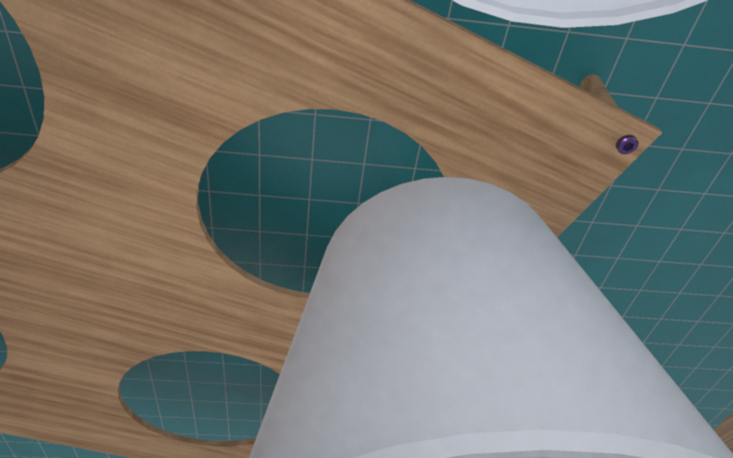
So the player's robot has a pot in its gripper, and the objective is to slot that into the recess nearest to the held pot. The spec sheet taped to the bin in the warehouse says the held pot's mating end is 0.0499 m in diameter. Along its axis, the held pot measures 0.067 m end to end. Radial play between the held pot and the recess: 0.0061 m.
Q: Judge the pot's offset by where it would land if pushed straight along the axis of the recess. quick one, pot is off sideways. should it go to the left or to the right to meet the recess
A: to the left
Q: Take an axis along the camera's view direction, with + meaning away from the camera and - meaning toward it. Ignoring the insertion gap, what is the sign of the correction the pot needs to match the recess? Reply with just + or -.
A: +
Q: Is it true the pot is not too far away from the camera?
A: Yes
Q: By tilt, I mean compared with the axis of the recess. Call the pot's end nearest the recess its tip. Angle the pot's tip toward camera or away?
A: toward
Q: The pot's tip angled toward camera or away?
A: away
